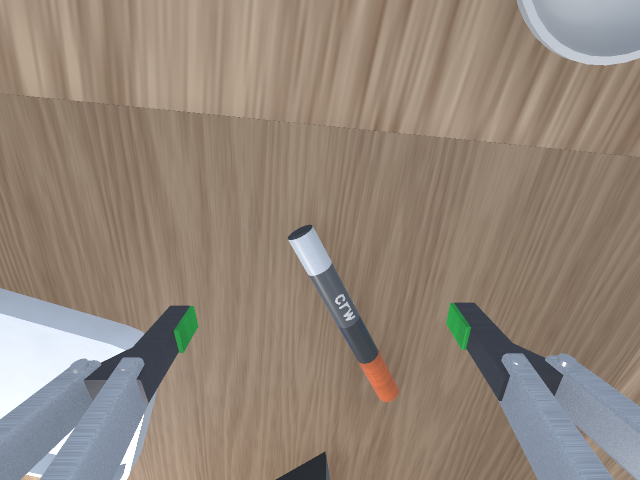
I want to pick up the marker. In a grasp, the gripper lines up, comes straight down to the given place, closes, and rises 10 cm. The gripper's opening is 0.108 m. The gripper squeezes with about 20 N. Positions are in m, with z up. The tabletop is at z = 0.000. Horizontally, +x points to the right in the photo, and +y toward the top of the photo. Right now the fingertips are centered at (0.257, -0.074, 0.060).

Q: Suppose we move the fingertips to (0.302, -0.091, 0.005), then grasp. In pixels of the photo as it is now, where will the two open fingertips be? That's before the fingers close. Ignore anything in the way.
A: (306, 283) and (480, 281)

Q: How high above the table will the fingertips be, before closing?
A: 0.005 m

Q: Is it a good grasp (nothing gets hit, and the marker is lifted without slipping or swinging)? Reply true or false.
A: true
